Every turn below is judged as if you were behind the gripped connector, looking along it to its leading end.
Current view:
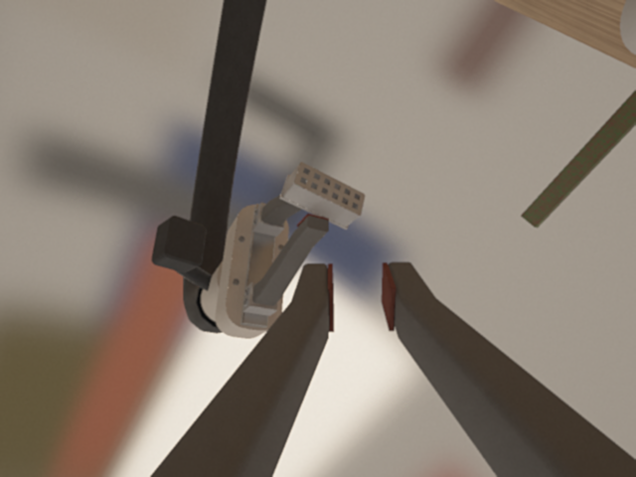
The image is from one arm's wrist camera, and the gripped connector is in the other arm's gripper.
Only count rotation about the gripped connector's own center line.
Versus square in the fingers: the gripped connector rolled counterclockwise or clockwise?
counterclockwise
